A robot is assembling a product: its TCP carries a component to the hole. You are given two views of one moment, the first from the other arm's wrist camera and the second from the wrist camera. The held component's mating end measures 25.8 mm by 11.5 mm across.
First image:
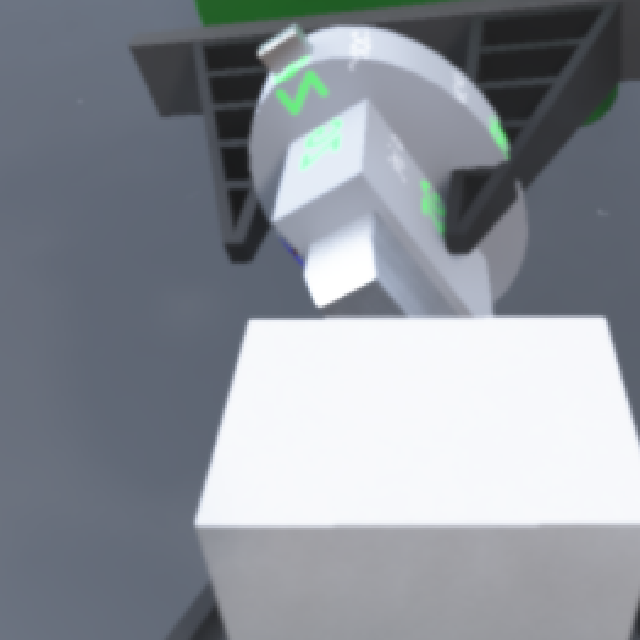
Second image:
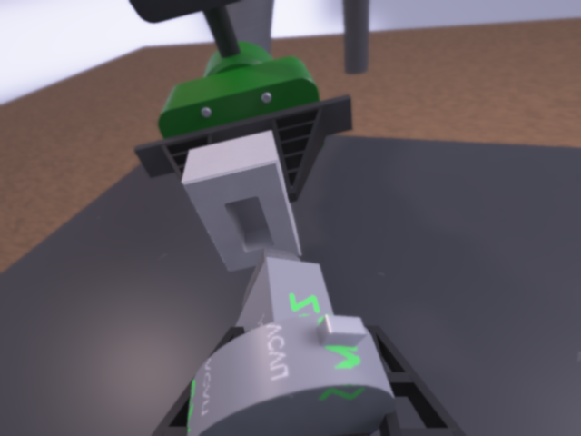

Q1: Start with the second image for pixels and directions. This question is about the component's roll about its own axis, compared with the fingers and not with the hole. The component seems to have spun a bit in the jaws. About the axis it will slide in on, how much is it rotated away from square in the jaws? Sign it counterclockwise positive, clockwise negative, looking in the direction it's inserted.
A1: -23°

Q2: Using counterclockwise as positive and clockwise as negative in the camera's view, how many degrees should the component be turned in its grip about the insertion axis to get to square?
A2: +23°

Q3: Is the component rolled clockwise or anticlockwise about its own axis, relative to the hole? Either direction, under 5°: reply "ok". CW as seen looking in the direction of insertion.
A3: clockwise

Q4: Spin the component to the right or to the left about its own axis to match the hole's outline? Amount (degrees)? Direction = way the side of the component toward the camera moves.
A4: left, 31°

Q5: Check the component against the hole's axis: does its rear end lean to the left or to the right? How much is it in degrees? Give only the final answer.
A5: right, 1°

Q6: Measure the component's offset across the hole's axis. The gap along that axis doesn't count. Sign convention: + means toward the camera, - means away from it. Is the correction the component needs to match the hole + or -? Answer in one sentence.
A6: The correction is -.

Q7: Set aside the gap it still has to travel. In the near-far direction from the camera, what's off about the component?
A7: It's too near the camera.
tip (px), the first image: (389, 341)
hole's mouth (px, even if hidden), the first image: (426, 486)
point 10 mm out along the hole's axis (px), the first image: (426, 420)
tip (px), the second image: (268, 271)
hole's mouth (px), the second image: (251, 226)
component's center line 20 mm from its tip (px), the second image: (274, 326)
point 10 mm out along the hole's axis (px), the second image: (251, 244)
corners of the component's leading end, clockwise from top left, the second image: (264, 247), (292, 252), (271, 291), (246, 289)
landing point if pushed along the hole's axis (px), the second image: (263, 223)
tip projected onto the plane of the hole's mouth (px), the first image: (381, 486)
